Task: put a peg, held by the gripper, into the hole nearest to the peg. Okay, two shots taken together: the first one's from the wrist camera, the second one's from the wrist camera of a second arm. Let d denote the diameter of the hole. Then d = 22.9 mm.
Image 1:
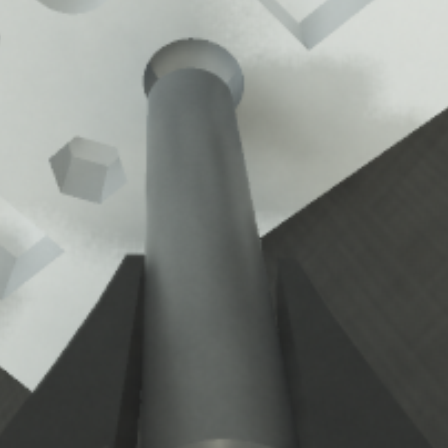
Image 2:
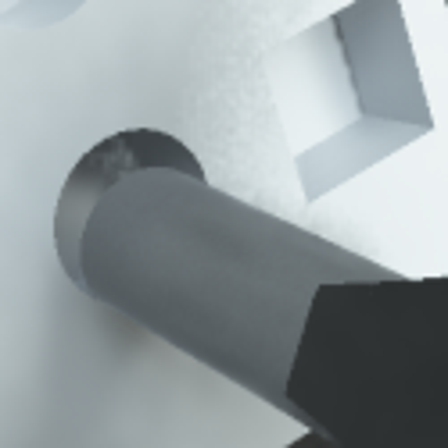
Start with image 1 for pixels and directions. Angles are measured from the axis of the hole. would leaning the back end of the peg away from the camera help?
no
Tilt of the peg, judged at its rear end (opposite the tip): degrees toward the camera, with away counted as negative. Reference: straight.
-5°
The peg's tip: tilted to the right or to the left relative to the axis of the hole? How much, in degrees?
4° left
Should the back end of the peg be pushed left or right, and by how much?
Left, 4°
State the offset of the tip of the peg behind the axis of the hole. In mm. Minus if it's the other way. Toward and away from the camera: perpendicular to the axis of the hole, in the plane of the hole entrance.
2.0
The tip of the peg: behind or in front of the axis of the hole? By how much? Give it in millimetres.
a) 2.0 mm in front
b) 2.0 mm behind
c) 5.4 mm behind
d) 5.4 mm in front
b
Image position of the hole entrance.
(193, 84)
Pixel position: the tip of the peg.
(189, 101)
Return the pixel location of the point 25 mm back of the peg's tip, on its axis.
(197, 186)
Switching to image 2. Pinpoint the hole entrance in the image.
(133, 218)
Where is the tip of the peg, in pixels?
(141, 237)
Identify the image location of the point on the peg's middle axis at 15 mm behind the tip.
(211, 275)
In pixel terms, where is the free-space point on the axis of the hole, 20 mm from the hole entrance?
(223, 249)
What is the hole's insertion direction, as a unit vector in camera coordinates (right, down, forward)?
[-0.40, -0.24, 0.88]
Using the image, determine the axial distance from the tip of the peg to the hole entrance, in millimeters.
4.2
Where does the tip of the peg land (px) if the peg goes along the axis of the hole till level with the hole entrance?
(123, 231)
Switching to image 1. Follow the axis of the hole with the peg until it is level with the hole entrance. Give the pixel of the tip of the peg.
(190, 91)
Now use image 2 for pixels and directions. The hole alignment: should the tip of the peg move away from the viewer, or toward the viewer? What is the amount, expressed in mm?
0.7 mm away
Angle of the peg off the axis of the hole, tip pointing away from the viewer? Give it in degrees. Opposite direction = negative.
-4
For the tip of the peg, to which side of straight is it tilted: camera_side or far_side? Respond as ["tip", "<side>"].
["tip", "camera_side"]
